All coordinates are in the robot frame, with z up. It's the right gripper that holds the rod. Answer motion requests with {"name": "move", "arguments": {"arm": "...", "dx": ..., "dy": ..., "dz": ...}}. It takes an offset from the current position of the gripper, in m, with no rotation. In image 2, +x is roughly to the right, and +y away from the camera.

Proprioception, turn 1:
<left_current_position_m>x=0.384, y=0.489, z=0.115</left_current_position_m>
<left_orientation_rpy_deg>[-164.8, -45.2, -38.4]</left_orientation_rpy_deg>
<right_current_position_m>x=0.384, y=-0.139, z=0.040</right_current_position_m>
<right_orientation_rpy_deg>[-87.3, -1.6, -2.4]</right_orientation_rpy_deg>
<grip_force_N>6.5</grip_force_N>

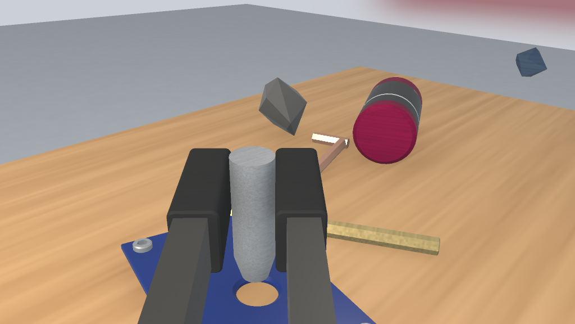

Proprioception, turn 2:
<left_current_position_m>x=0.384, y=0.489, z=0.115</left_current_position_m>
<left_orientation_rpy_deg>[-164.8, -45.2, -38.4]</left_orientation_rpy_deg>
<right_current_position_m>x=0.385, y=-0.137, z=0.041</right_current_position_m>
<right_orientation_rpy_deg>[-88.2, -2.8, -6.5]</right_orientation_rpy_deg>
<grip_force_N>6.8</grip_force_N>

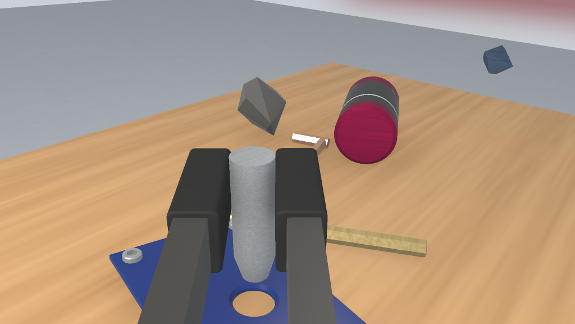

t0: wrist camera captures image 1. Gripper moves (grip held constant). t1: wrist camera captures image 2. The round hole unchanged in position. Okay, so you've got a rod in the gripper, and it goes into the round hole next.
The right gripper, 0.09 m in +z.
{"name": "move", "arguments": {"arm": "right", "dx": 0.000, "dy": 0.000, "dz": 0.090}}
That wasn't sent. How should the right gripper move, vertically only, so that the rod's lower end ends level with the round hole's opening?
{"name": "move", "arguments": {"arm": "right", "dx": 0.000, "dy": 0.000, "dz": -0.005}}
